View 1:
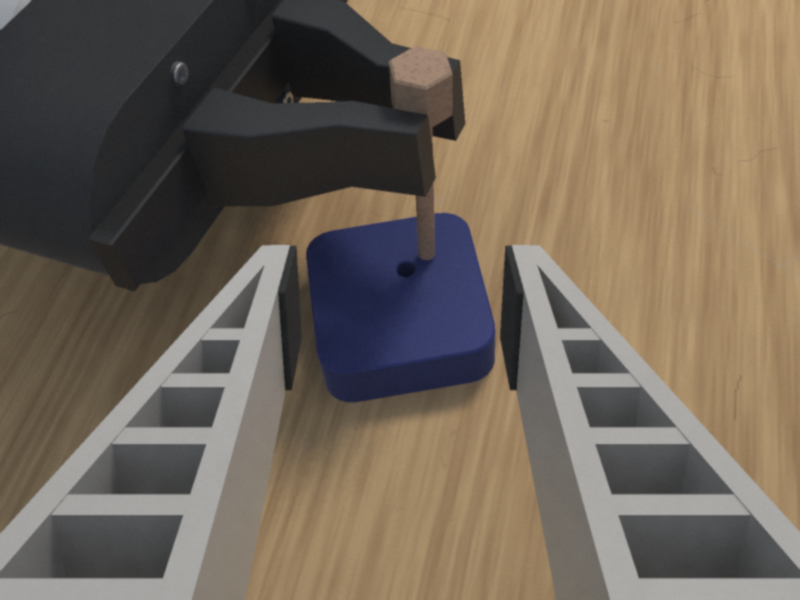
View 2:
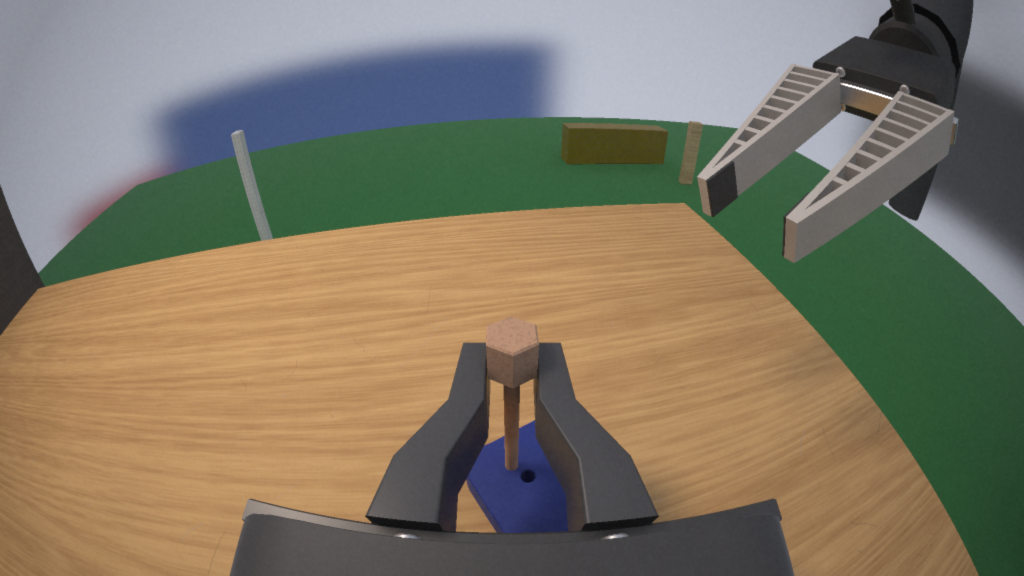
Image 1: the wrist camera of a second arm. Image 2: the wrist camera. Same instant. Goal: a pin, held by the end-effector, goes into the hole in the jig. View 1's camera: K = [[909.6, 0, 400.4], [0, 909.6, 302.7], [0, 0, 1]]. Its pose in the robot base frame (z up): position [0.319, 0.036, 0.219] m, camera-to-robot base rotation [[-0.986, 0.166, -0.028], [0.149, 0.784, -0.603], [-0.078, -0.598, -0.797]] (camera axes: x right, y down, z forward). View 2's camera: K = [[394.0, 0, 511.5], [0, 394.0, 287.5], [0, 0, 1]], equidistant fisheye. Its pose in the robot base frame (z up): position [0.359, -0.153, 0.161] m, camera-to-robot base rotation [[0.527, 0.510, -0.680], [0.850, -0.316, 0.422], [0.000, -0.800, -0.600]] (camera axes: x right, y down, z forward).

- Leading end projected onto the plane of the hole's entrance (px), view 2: (511, 467)
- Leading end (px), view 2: (511, 465)
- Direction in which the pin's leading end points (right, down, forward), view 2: [0.00, 0.82, 0.57]
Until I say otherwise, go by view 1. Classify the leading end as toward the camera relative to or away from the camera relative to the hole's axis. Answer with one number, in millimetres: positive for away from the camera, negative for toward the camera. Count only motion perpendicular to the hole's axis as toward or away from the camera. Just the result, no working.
3
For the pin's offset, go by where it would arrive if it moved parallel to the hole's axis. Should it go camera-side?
Yes.
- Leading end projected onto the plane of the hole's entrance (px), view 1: (426, 256)
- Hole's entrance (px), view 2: (527, 476)
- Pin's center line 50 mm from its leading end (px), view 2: (511, 369)
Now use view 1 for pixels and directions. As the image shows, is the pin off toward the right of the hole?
Yes
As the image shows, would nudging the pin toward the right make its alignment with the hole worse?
Yes
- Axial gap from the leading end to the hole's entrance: 1 mm
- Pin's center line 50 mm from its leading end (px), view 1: (421, 110)
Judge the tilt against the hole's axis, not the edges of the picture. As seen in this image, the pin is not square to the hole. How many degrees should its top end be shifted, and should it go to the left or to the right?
2 degrees, to the left
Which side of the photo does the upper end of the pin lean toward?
The right.
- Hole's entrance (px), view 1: (405, 268)
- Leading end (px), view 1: (426, 253)
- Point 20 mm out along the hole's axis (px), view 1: (399, 217)
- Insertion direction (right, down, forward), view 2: [0.00, 0.80, 0.60]
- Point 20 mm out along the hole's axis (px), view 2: (530, 448)
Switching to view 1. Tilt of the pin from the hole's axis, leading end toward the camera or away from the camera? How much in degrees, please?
Away, 1°
